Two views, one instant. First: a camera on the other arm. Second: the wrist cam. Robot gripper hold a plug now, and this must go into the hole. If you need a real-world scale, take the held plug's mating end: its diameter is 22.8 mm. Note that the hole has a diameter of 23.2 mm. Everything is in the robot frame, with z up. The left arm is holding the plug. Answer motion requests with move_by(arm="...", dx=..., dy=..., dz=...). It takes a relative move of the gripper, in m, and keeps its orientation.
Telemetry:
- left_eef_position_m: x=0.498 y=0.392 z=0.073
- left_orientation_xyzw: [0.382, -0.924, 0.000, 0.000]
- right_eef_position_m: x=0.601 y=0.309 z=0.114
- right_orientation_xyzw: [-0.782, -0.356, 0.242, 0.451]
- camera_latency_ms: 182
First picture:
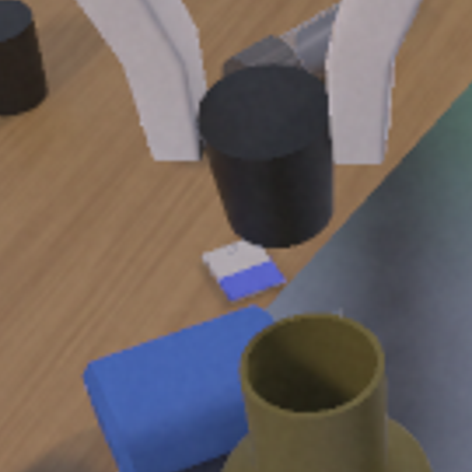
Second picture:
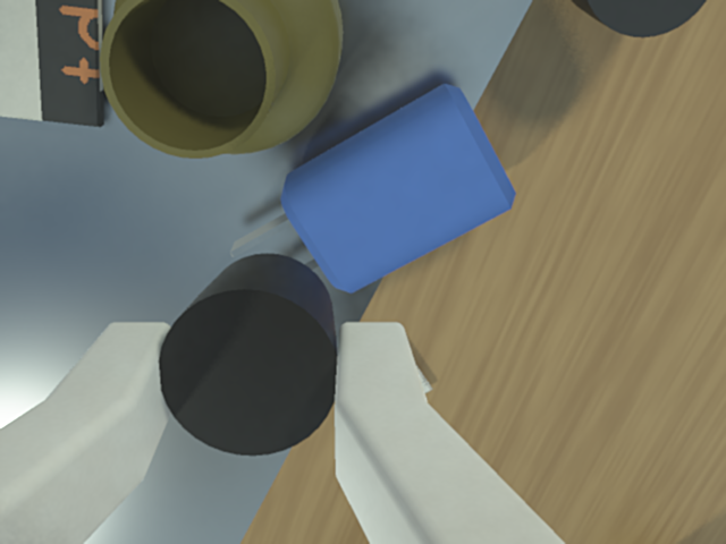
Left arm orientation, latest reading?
[0.382, -0.924, 0.000, 0.000]

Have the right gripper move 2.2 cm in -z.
move_by(arm="right", dx=0.000, dy=0.000, dz=-0.022)
